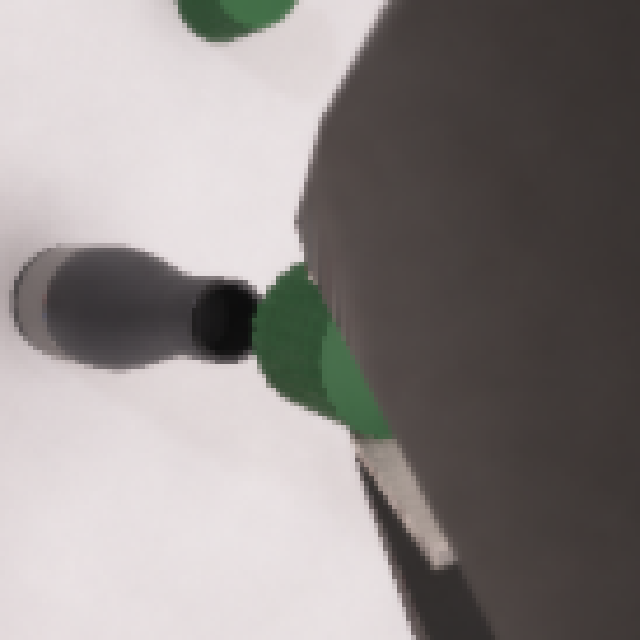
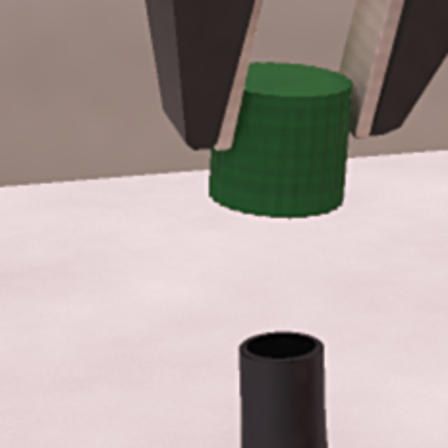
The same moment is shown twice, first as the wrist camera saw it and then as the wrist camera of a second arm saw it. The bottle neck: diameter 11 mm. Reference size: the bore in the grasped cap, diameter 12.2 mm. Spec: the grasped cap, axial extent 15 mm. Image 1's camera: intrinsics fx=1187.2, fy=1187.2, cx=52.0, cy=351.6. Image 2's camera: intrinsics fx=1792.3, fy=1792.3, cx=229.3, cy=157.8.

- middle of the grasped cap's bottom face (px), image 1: (323, 331)
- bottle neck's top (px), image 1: (229, 321)
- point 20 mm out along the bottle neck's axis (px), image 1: (312, 331)
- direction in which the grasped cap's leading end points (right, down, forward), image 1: [-0.27, -0.16, 0.95]
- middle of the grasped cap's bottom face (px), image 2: (275, 196)
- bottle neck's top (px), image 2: (281, 345)
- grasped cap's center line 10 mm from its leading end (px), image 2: (281, 119)
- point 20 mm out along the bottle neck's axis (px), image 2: (276, 194)
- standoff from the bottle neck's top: 19.3 mm
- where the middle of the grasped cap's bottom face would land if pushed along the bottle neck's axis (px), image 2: (280, 341)
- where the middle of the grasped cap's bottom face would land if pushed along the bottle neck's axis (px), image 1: (241, 322)

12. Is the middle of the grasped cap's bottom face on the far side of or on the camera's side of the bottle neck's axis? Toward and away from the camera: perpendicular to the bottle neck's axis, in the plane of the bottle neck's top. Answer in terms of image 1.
far side

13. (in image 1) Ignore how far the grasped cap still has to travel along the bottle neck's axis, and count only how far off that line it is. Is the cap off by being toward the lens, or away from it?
Away from the lens, 1.7 mm.

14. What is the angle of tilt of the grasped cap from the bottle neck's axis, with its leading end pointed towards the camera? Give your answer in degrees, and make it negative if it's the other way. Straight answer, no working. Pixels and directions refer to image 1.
-1.6

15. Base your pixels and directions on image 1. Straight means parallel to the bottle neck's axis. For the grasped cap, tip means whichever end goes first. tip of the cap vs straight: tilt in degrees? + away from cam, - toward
+1.6°

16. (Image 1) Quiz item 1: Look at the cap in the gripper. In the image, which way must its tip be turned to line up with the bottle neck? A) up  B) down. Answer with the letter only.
B

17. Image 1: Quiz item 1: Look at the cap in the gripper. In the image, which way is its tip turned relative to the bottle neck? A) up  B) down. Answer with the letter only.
A

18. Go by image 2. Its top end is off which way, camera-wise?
Toward the camera.

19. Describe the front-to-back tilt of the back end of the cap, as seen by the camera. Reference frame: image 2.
Leaning toward the camera

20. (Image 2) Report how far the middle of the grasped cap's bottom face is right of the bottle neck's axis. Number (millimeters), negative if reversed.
-0.1
